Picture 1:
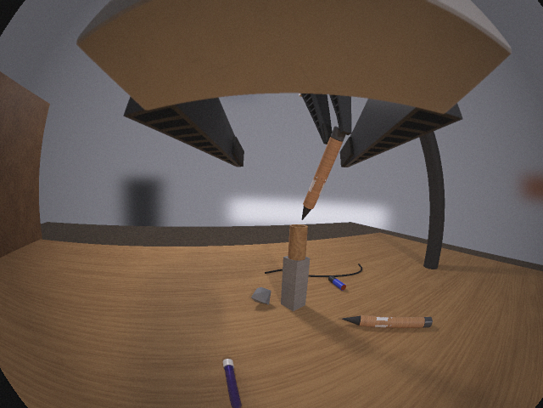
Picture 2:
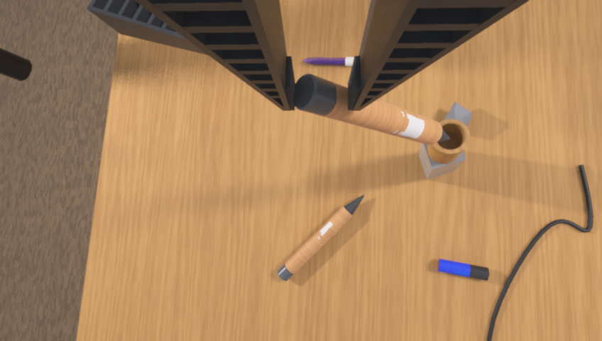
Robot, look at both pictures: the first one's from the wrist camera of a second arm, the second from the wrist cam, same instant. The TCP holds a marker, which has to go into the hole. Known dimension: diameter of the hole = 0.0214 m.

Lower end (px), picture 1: (302, 219)
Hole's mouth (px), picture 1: (298, 225)
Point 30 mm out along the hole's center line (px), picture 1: (299, 206)
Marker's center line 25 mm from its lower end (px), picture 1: (307, 207)
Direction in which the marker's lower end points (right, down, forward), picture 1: [-0.29, 0.81, 0.52]
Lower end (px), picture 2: (448, 138)
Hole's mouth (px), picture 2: (450, 136)
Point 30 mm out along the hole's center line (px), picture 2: (455, 126)
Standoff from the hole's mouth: 10 mm
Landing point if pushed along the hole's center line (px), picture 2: (447, 141)
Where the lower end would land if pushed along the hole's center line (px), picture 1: (301, 226)
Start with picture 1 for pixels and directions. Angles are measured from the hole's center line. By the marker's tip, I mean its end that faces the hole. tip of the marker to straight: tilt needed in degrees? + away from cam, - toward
-27°
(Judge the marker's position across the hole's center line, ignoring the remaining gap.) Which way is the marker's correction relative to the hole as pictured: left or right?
Left
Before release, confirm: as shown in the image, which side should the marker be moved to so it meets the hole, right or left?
Left
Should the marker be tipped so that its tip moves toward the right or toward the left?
Its tip should move toward the right.
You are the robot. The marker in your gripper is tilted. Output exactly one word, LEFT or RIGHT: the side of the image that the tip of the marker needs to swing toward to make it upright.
RIGHT
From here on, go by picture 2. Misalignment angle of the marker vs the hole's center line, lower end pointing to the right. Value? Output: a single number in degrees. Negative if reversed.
32
